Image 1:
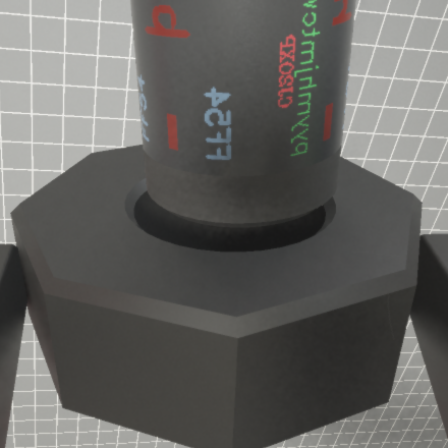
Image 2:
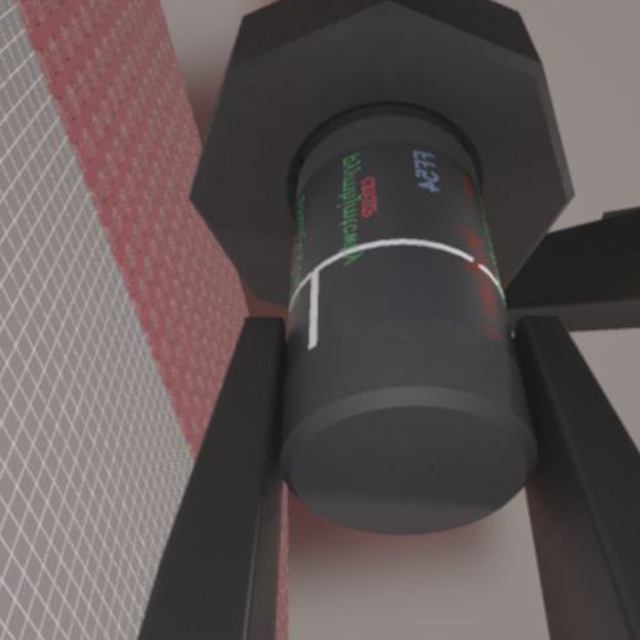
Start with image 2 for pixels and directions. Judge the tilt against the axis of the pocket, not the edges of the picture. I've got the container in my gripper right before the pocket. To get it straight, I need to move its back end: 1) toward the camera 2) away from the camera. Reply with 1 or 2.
1

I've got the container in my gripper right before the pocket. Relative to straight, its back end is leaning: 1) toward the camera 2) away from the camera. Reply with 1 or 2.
2

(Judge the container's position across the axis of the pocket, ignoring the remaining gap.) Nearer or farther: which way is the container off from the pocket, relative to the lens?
Nearer

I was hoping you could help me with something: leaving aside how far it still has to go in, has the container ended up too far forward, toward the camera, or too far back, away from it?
forward

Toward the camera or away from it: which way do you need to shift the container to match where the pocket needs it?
Away
